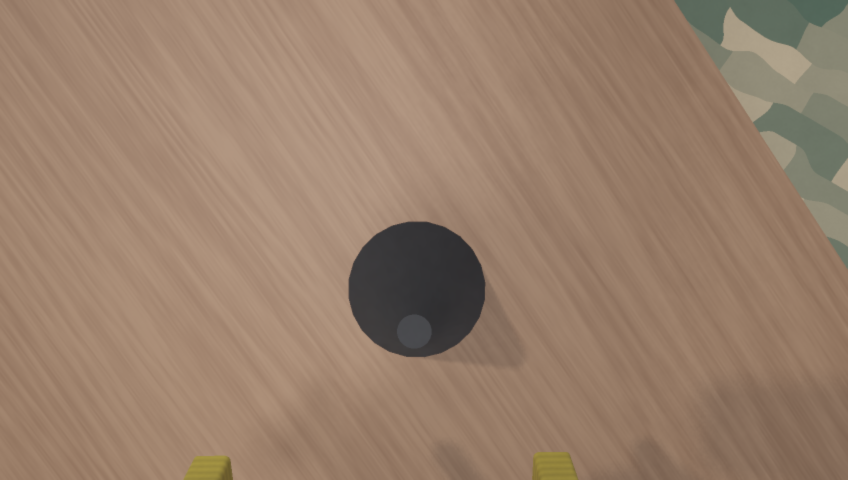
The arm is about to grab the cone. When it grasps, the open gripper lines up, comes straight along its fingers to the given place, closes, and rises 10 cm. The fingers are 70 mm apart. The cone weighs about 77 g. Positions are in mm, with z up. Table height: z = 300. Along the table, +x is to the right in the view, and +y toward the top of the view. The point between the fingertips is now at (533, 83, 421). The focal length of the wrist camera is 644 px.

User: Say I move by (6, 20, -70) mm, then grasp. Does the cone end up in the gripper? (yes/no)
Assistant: yes

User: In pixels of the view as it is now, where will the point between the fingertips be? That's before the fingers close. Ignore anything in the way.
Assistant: (411, 322)

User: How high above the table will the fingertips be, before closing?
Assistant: 51 mm
